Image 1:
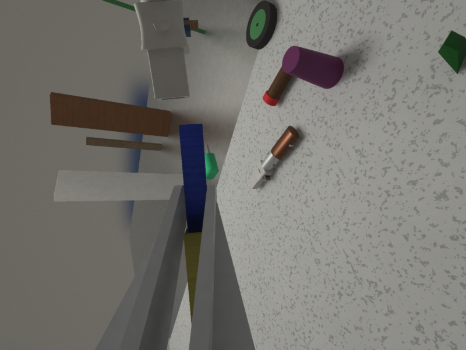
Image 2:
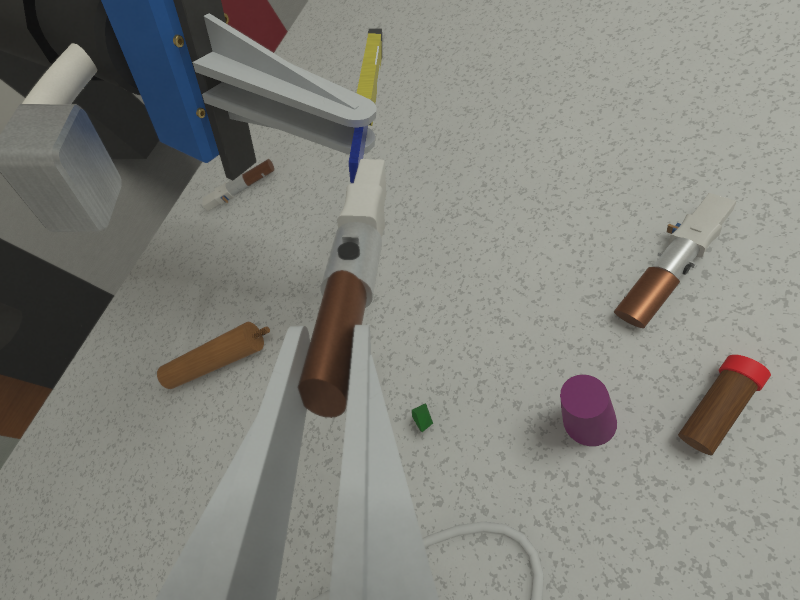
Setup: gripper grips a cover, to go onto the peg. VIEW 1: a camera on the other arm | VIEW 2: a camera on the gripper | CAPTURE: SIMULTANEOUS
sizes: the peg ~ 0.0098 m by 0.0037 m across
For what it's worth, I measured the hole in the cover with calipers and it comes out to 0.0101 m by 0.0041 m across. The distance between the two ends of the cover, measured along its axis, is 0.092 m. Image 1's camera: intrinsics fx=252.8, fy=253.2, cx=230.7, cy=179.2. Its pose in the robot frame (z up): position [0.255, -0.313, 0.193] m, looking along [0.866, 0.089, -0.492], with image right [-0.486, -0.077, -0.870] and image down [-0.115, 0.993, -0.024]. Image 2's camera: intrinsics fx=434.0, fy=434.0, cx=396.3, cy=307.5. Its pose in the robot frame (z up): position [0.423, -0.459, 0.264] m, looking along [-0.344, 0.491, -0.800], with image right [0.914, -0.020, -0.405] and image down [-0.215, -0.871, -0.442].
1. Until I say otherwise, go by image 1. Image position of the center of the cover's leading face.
[173, 98]

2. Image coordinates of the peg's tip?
[190, 124]

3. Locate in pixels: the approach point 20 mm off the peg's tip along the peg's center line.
[186, 74]

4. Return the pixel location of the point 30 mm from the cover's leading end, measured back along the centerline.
[162, 23]

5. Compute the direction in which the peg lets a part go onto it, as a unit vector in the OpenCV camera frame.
[0.05, 0.99, 0.16]

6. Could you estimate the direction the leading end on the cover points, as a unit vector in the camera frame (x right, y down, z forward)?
[0.10, 0.97, 0.22]

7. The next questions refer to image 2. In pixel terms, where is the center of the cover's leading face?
[373, 177]

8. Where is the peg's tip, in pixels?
[353, 173]

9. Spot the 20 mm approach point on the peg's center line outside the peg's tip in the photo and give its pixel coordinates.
[348, 205]

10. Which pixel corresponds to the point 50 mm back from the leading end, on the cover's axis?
[351, 272]

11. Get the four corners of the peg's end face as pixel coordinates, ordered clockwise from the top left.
[348, 162], [357, 162], [359, 183], [350, 183]

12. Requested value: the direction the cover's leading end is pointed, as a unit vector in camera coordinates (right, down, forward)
[0.10, -0.76, 0.64]

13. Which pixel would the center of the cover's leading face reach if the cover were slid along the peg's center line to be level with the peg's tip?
[376, 157]

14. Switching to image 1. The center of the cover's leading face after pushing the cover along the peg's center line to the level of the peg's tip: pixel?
[175, 126]

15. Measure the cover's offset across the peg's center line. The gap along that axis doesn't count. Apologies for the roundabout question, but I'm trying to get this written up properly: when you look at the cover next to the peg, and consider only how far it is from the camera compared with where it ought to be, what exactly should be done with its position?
Move it closer to the camera

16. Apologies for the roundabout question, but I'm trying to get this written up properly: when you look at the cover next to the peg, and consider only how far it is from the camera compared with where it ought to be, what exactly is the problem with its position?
It's too far from the camera

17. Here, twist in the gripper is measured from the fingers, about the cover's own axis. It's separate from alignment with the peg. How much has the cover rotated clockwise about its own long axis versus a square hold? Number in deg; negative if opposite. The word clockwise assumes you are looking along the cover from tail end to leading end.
-2

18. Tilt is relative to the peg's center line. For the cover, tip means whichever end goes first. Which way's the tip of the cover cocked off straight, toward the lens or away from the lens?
Away

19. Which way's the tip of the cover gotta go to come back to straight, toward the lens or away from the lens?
Toward

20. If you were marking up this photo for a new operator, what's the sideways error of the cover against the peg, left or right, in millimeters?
Left, 7 mm

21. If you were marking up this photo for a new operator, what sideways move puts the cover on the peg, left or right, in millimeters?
Right, 7 mm

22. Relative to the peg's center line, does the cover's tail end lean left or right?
left
